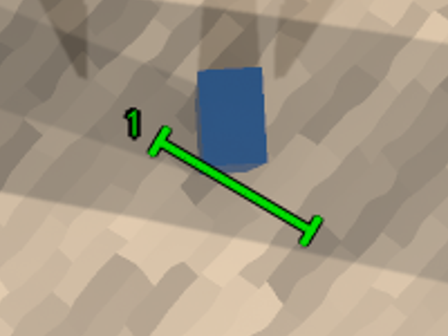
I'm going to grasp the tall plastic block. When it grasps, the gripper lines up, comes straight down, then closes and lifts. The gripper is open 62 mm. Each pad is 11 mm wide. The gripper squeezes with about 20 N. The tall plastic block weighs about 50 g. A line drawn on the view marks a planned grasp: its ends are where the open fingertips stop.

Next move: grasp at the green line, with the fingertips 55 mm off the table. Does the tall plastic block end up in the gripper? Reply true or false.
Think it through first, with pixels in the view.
Open fingertips: [159, 141] and [310, 230]
Way in: clear.
The fingers overlap it by 43 mm from their tips.
They only catch its edge, so the first finger pushes it aside.
Answer: false
